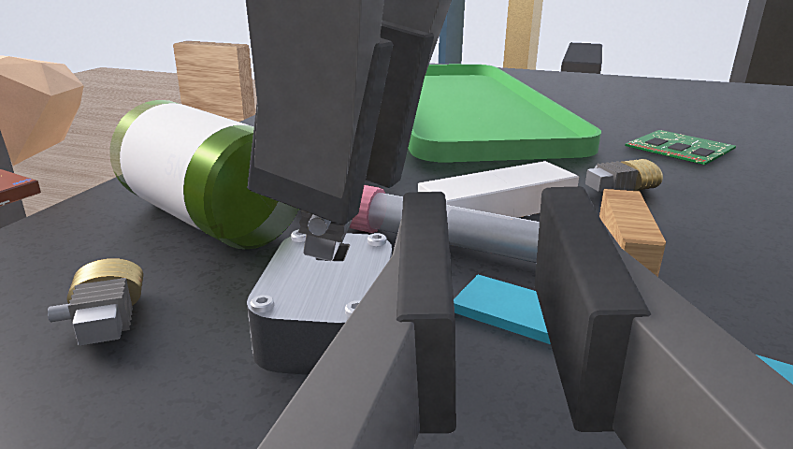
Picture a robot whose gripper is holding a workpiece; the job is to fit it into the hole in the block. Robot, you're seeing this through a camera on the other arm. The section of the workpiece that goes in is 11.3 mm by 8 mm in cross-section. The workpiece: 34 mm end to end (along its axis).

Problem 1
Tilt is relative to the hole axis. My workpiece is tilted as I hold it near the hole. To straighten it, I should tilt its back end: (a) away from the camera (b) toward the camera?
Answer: a
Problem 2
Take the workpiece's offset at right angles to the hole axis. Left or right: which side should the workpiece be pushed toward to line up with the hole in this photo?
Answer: right
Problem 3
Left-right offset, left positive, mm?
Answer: 3.2 mm
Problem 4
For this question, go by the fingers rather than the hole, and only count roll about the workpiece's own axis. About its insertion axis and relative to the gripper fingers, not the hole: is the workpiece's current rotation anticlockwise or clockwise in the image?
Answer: anticlockwise
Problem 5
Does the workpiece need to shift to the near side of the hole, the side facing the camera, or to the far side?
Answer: far
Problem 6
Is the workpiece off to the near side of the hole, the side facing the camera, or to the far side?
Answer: near
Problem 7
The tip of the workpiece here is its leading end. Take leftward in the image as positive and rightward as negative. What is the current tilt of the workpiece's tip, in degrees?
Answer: 11°
